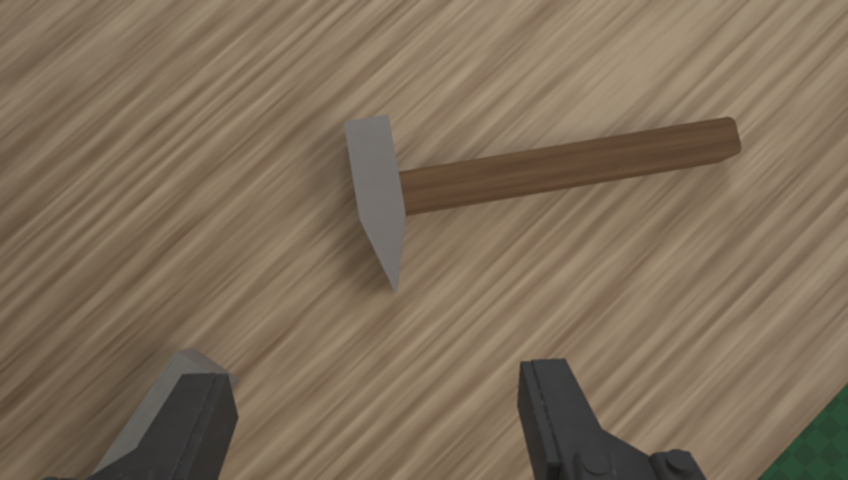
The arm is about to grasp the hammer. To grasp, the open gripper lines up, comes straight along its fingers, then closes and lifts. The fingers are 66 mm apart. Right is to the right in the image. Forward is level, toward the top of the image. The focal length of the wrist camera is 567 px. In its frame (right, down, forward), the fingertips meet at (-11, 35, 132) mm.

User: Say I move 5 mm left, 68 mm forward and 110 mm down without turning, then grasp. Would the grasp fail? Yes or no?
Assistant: No

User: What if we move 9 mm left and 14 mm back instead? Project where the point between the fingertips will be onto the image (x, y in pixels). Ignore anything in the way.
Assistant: (335, 453)

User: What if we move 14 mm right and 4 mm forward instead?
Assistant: (437, 370)
